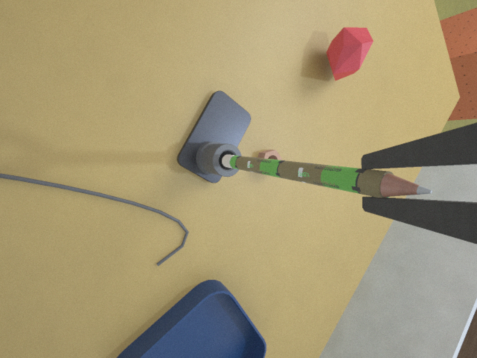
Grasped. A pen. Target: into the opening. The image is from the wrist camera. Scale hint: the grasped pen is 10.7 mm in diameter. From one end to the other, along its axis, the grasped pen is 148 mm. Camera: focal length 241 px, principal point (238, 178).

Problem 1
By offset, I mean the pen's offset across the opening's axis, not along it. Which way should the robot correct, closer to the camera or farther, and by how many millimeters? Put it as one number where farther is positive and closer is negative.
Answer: +4.5 mm
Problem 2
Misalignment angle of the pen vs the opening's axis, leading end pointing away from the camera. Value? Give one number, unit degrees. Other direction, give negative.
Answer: 0
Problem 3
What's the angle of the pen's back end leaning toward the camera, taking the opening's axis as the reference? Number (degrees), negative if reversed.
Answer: 0
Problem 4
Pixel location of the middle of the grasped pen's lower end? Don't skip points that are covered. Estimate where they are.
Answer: (227, 160)
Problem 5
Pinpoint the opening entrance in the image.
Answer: (228, 160)
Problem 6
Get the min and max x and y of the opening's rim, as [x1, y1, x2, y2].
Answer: [219, 150, 236, 170]
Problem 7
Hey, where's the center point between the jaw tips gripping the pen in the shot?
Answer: (364, 182)
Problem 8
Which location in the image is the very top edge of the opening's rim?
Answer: (229, 150)
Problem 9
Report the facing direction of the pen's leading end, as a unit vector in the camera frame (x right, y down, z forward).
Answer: [-0.50, -0.13, 0.86]
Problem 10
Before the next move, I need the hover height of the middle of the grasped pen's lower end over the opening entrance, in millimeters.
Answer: 6.7 mm
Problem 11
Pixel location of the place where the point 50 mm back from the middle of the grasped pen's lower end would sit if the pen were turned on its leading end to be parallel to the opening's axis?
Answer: (261, 165)
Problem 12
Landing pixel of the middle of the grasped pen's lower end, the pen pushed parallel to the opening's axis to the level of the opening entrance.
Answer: (223, 160)
